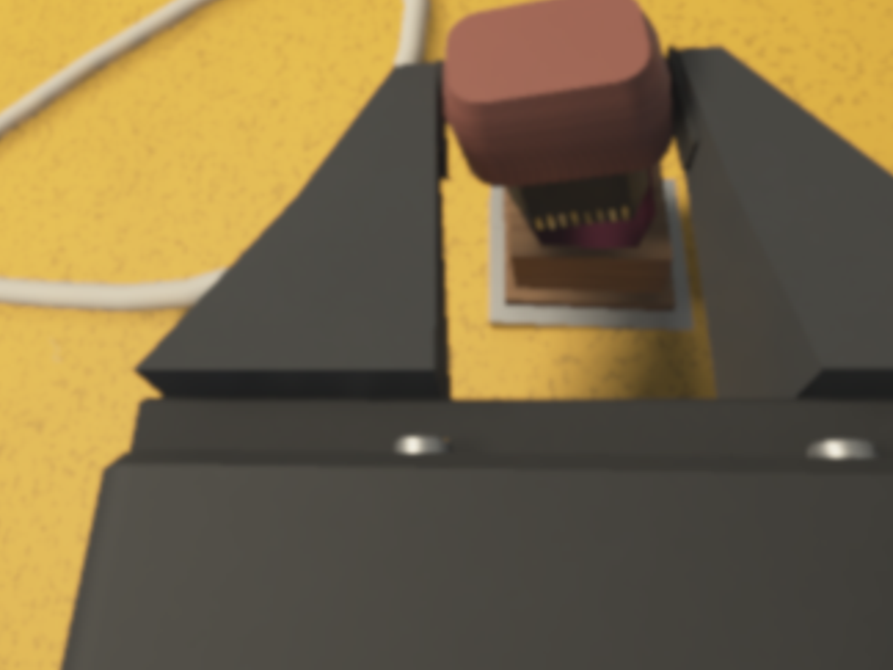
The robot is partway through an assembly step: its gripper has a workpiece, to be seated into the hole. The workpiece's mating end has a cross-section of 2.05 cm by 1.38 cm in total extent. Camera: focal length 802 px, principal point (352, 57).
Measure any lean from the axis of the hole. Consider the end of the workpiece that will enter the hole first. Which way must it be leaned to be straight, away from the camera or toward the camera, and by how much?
Away from the camera, 4°
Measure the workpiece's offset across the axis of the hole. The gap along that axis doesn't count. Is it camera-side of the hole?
Yes.
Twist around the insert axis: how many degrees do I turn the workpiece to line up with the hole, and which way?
5°, clockwise
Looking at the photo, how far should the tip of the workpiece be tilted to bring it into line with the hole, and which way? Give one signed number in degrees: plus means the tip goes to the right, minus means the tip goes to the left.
-7°
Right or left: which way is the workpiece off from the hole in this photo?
It's off to the left.
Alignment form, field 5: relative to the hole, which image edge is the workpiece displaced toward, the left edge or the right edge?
Left edge
